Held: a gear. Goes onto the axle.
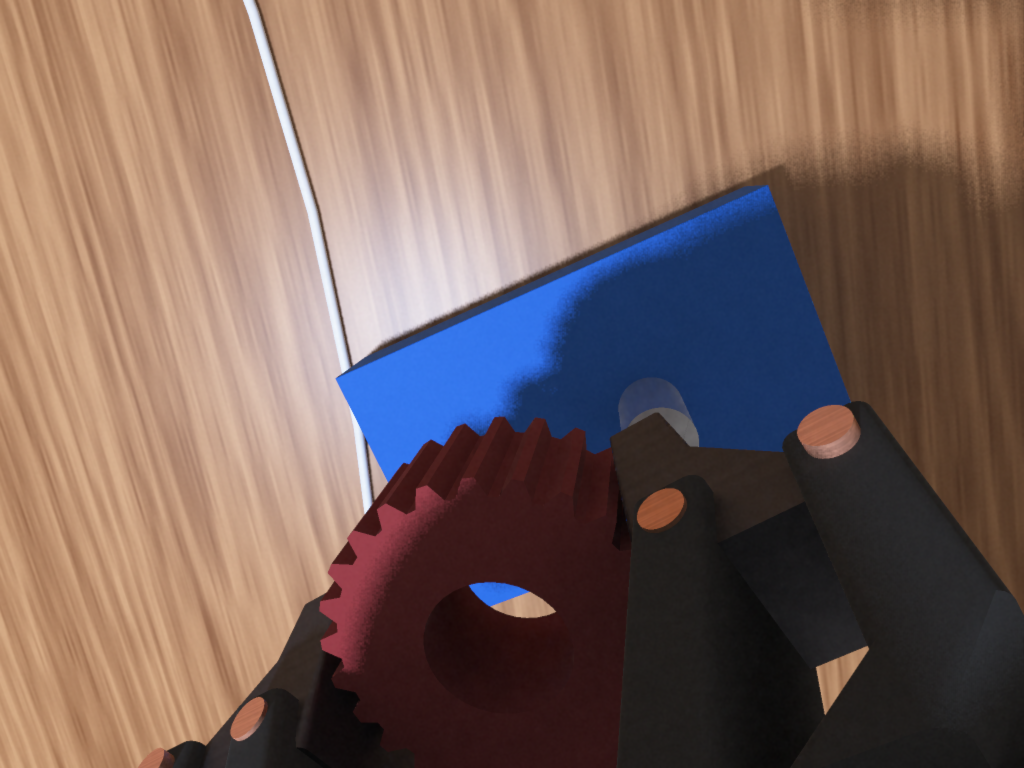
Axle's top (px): [661, 443]
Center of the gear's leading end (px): [522, 562]
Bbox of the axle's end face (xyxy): [623, 407, 699, 479]
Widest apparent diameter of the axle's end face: 76 px
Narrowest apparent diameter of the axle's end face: 71 px
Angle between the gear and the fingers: 16°
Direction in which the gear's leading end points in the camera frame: [0.16, -0.30, 0.94]
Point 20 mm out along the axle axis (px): [672, 484]
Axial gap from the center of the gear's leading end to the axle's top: 43 mm
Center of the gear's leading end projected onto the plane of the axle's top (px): [542, 453]

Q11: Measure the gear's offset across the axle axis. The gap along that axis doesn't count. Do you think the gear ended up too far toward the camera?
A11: No

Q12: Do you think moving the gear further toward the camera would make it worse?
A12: No

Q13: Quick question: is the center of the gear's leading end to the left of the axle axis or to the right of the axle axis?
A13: Left

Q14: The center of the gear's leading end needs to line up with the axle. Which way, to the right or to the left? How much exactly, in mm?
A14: Right, 21 mm

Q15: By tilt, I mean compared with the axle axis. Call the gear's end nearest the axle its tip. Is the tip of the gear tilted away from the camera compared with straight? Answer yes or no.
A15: no

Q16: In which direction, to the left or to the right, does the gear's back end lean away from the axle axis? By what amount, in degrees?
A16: Left, 4°

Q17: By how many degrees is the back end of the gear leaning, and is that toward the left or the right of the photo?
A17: 4°, toward the left.
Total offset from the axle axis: 21 mm
